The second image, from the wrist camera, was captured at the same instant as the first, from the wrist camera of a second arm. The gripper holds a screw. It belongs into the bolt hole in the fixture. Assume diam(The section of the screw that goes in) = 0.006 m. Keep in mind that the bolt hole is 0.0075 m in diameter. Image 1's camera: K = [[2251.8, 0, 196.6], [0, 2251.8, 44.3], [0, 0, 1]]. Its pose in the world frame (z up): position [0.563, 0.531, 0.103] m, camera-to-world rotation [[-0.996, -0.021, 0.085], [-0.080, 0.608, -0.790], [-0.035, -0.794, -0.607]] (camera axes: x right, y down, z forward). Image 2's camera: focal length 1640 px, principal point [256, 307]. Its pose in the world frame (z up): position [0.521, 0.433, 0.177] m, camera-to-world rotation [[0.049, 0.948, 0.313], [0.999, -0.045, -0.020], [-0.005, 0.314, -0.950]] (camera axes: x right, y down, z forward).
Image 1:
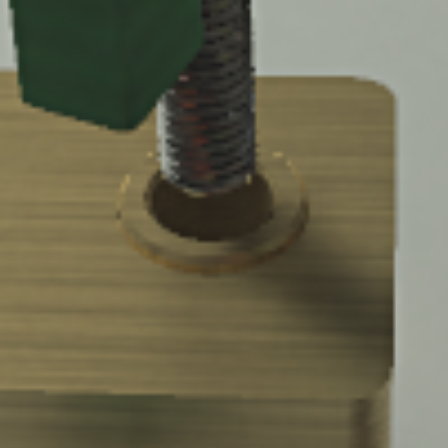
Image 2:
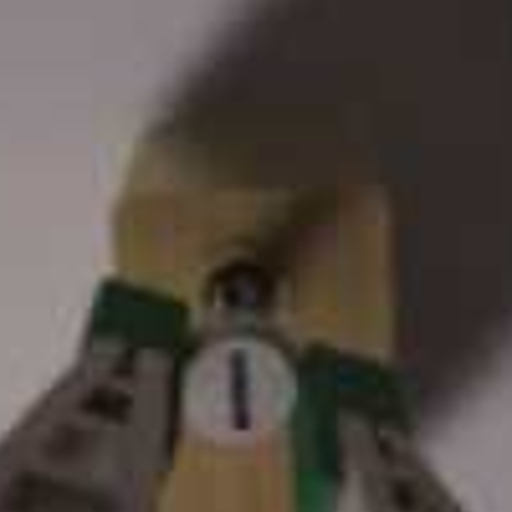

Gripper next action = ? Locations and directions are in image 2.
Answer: It's lined up and straight, so push it straight in.
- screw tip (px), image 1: [208, 165]
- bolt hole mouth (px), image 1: [212, 195]
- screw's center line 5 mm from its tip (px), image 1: [205, 102]
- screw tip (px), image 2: [239, 303]
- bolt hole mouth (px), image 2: [241, 295]
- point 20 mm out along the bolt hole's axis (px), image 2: [239, 360]
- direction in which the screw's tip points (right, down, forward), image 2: [-0.01, -0.32, 0.95]
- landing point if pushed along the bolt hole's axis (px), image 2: [239, 296]
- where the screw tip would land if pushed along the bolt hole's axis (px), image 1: [209, 192]
